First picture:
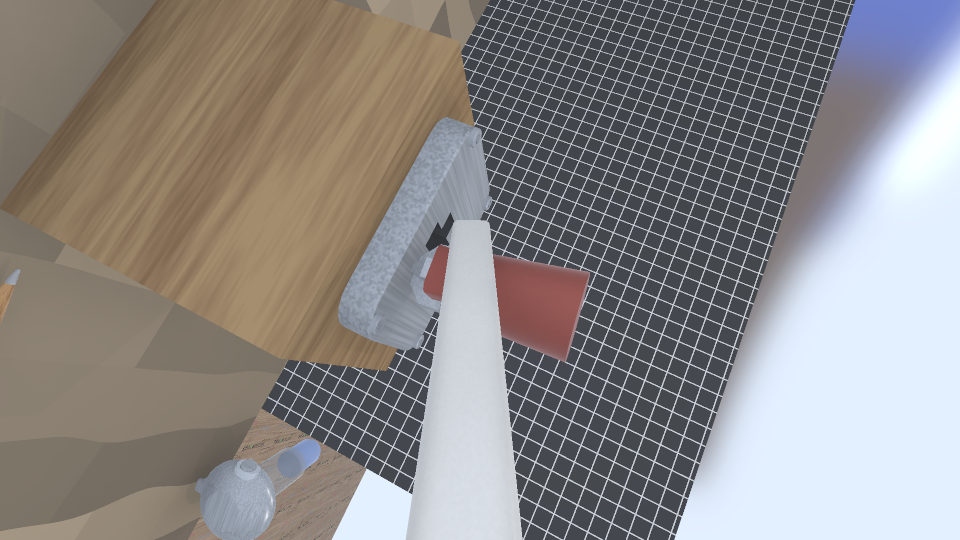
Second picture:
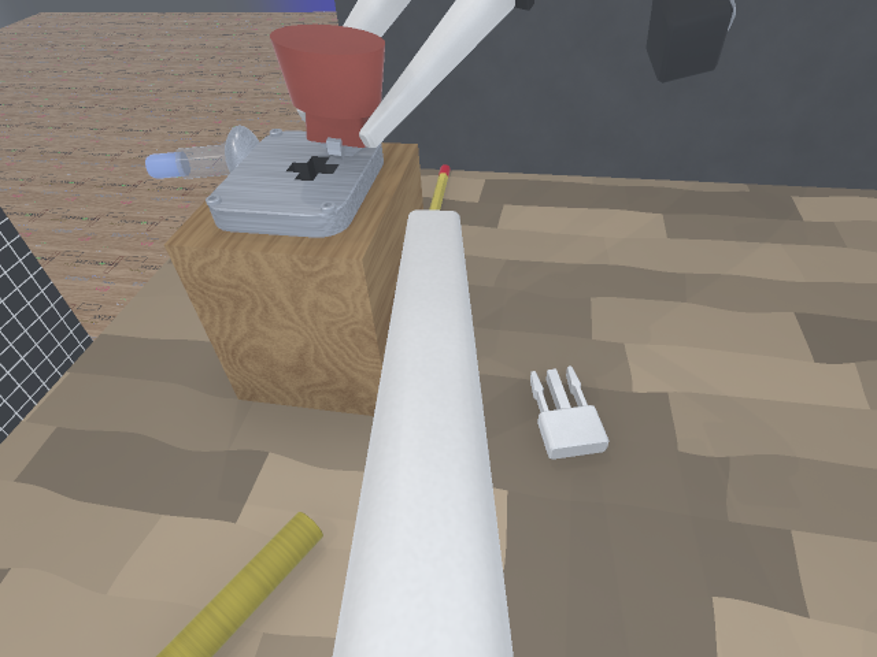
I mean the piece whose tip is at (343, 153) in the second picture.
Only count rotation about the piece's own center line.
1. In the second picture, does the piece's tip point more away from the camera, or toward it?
away
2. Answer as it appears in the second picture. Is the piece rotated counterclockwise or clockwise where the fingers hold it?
counterclockwise
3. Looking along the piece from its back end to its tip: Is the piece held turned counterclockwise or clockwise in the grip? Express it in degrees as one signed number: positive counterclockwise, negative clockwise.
24
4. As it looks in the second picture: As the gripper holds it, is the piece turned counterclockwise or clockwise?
counterclockwise
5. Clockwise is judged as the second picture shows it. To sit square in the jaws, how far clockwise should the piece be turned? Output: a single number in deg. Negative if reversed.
24
